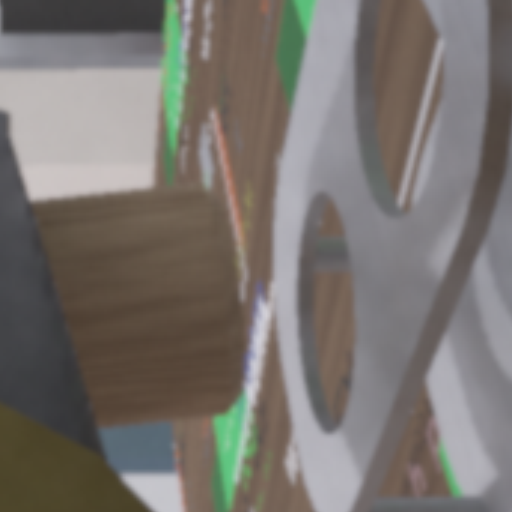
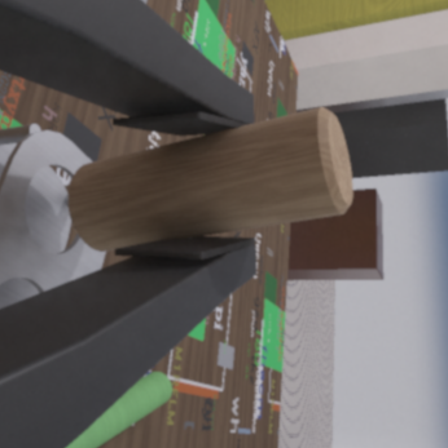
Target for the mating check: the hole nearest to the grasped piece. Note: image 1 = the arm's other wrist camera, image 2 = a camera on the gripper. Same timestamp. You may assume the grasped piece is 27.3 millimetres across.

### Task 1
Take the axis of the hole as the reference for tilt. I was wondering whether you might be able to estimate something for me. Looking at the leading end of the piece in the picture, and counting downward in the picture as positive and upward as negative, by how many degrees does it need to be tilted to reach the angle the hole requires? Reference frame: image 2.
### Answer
-6°
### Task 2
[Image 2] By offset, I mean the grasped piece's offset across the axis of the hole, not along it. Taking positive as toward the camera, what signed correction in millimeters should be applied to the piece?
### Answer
+4.0 mm
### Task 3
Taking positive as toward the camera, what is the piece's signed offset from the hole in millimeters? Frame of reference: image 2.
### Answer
-4.0 mm
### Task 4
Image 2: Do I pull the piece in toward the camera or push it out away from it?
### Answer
Pull it in toward the camera, 4.0 mm.
